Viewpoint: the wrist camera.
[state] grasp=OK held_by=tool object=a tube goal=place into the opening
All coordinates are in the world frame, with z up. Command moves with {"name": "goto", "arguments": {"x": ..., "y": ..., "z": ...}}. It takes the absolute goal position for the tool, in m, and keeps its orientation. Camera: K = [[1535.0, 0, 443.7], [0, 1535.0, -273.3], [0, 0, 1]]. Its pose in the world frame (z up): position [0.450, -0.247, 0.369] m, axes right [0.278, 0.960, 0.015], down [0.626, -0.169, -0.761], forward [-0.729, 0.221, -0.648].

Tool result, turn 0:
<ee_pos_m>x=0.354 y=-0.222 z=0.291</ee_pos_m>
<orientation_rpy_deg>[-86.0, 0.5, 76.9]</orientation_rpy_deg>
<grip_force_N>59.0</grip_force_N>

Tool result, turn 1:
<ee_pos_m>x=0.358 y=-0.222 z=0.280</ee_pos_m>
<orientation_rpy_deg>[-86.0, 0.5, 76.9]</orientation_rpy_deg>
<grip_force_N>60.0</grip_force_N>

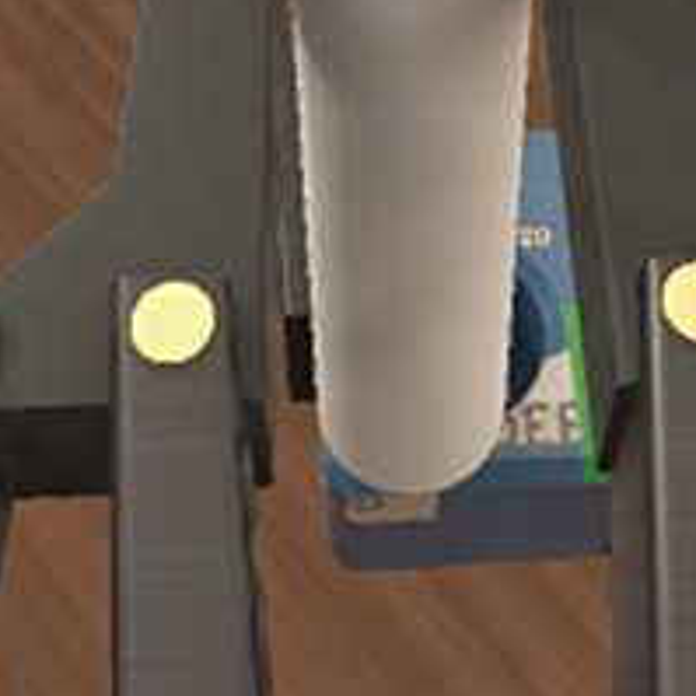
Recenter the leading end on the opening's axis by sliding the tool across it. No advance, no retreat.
{"name": "goto", "arguments": {"x": 0.349, "y": -0.214, "z": 0.281}}
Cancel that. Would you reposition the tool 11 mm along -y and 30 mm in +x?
{"name": "goto", "arguments": {"x": 0.388, "y": -0.233, "z": 0.280}}
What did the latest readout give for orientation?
[-86.0, 0.5, 76.9]
